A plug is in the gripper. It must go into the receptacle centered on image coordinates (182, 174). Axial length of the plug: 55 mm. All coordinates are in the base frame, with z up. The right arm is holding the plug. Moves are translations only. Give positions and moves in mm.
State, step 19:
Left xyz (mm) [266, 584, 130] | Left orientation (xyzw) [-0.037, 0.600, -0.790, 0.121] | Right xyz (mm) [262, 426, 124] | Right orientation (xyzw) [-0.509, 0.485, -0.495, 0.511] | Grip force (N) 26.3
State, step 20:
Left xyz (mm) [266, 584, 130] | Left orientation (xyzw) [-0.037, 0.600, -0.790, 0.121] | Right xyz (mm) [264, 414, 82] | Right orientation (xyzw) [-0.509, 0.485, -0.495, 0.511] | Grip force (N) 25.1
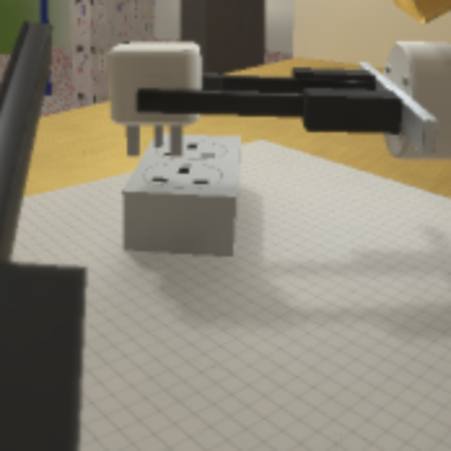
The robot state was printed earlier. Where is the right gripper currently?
[264, 414, 82]
